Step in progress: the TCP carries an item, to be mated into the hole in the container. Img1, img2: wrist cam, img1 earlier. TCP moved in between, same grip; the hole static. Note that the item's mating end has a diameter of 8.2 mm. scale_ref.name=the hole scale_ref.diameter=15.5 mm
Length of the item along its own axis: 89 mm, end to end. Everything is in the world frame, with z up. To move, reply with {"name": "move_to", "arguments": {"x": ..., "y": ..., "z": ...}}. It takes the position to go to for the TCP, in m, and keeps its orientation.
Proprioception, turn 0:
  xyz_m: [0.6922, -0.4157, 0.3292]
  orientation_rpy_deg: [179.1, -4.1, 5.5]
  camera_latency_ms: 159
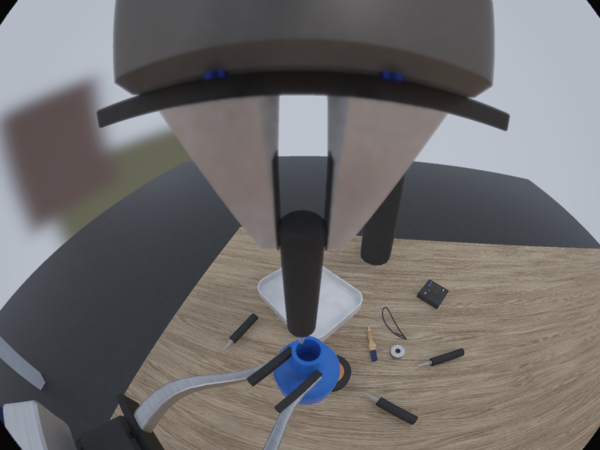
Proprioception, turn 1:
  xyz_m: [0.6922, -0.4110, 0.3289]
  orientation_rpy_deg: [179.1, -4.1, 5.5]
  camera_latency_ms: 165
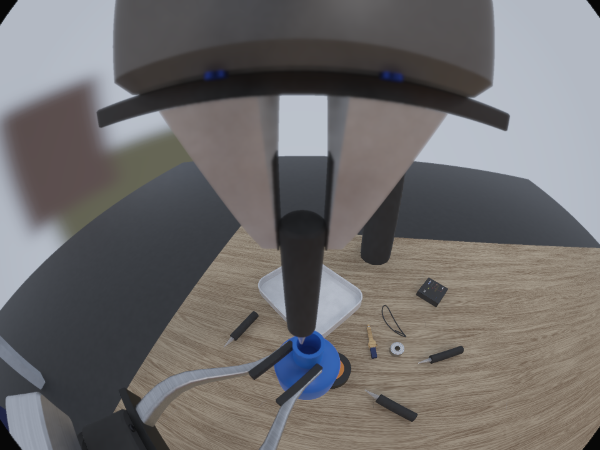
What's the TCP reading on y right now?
-0.4110 m
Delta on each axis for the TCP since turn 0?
[0.0000, 0.0047, -0.0003]
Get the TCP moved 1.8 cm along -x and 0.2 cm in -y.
{"name": "move_to", "arguments": {"x": 0.6742, "y": -0.4130, "z": 0.3289}}
